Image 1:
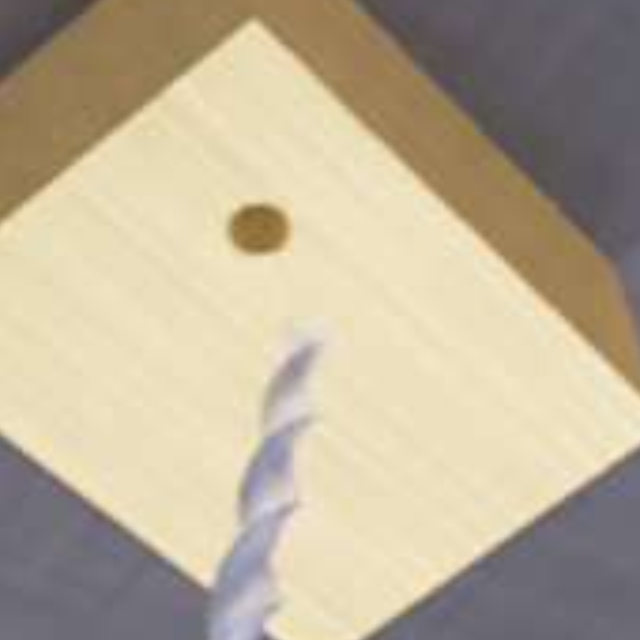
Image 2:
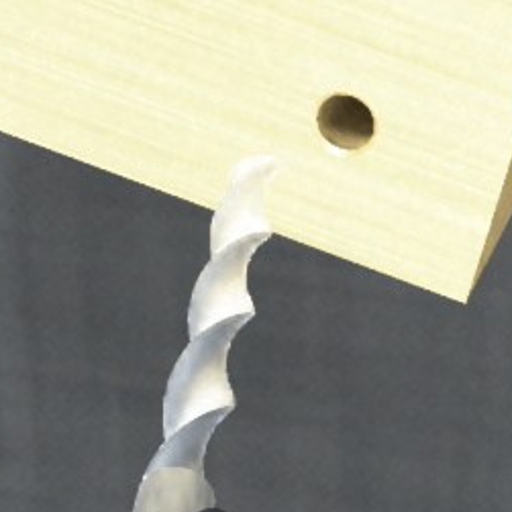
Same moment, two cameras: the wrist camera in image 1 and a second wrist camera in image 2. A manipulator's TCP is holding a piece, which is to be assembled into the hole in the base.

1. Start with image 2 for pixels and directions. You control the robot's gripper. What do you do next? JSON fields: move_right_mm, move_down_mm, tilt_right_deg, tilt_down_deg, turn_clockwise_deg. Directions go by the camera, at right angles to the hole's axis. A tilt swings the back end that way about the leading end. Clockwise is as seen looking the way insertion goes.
{"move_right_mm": 3.3, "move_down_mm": 0.2, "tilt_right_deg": -13, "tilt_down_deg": -1, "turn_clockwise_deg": 0}
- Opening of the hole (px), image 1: (259, 233)
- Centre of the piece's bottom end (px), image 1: (310, 331)
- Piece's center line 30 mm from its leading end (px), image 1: (245, 606)
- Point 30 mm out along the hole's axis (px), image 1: (290, 539)
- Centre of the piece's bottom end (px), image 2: (256, 168)
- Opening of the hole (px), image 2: (344, 124)
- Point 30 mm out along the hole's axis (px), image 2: (181, 338)
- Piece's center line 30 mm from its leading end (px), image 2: (193, 429)
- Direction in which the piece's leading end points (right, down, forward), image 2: [0.01, -0.44, 0.90]
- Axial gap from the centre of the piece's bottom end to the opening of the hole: 8 mm
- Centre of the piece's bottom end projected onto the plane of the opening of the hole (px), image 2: (298, 117)
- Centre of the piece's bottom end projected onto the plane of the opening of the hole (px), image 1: (301, 256)

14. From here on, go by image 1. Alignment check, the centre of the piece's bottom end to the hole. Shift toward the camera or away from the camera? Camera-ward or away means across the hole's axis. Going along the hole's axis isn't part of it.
Toward

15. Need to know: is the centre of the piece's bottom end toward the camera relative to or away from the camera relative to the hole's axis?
Away
